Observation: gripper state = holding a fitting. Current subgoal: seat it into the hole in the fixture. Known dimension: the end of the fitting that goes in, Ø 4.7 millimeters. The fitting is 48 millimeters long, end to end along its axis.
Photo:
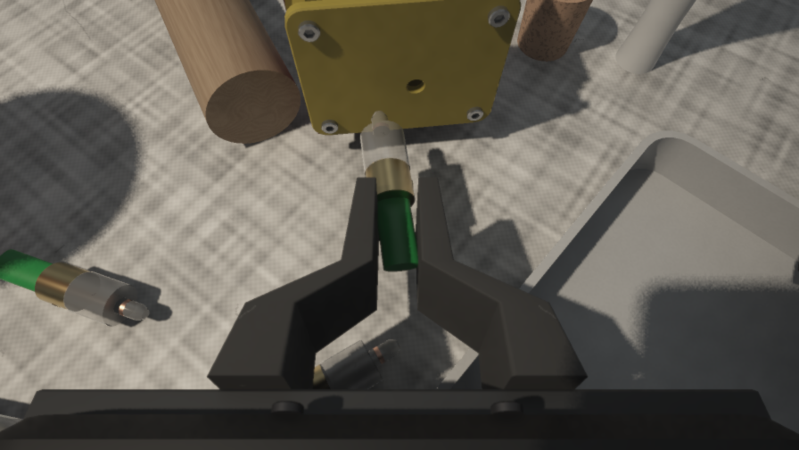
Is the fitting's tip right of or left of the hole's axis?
Left
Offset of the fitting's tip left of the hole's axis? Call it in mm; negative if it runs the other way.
11
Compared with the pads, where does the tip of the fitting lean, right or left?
Left
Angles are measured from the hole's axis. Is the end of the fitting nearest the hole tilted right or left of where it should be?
left
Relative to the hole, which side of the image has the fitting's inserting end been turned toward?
Left
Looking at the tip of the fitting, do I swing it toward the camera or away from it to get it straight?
Toward
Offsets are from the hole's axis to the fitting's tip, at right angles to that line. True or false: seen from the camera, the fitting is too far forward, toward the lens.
False
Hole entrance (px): [415, 86]
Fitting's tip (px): [378, 114]
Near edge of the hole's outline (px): [415, 80]
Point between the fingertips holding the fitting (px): [397, 208]
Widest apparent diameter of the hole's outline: 18 px
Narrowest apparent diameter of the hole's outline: 12 px
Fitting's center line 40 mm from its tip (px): [397, 237]
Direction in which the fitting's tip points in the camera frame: [-0.13, -0.87, 0.47]
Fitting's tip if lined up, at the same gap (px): [418, 101]
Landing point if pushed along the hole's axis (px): [377, 98]
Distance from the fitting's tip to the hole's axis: 12 mm
